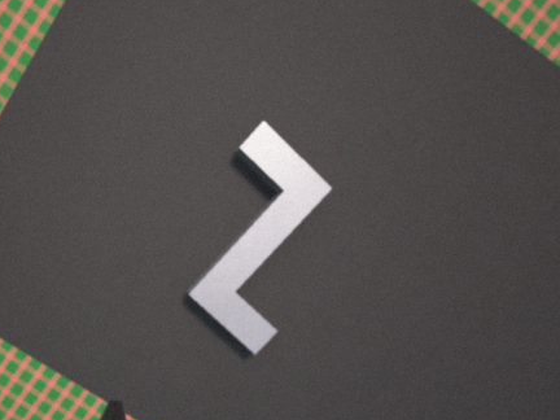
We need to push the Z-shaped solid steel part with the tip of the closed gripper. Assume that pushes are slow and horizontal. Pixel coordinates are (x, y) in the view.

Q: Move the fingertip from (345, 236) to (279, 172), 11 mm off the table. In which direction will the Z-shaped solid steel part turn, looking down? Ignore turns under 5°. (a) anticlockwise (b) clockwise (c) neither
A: a
